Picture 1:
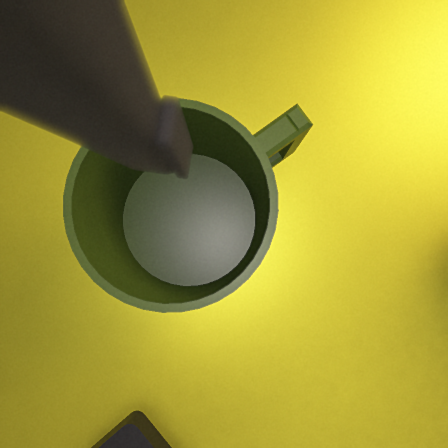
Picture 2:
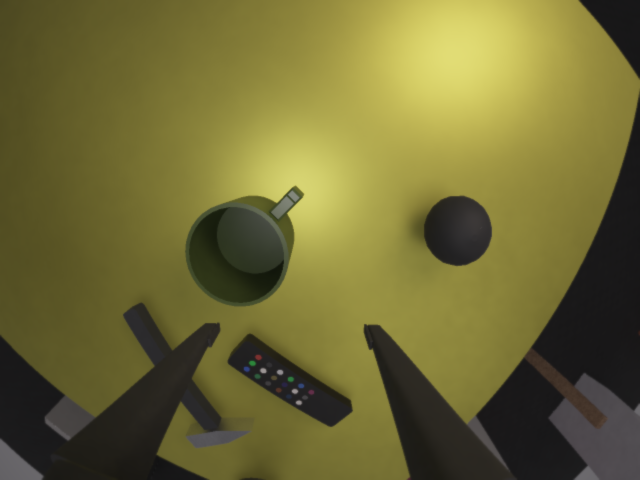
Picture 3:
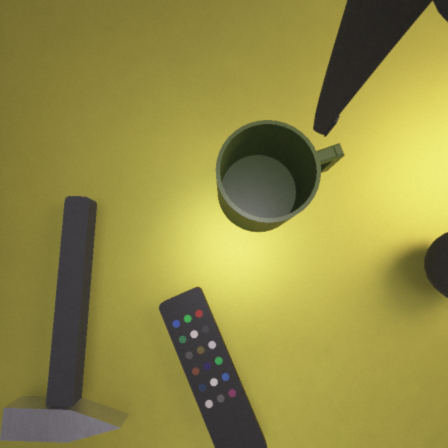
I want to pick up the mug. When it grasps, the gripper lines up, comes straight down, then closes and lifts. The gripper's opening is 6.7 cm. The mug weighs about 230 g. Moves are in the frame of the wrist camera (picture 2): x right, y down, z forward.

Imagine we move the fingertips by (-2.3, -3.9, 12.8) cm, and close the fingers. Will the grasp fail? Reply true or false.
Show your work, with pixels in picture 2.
Open fingertips: (240, 242) and (316, 242)
Their height above the table: 5.6 cm
Way in: clear.
The fingers overlap it by 2.7 cm from their tips.
Width at the pads: 0.4 cm
Once gripped, the pads press on it head-on.
Weight: about 230 g
Center of mass: (251, 239), 3.7 cm horizontally from the middle of where it's gripped
The pads can hold that.
Answer: false

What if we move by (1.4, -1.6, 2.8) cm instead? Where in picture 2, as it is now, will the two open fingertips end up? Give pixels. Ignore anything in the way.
(259, 284) and (381, 284)

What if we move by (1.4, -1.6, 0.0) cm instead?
(247, 294) and (394, 293)
